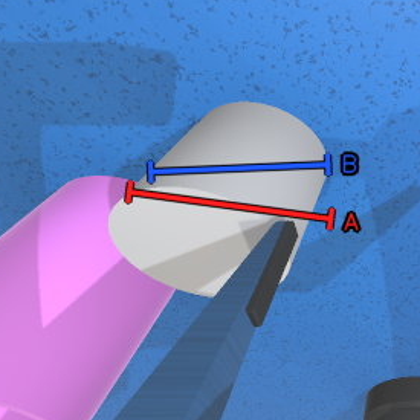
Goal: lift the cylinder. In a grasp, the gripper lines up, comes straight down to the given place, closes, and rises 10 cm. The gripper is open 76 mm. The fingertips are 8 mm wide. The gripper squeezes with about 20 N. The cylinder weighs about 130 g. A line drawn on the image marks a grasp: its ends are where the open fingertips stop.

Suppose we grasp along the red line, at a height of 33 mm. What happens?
It's held firmly, and lifts cleanly.
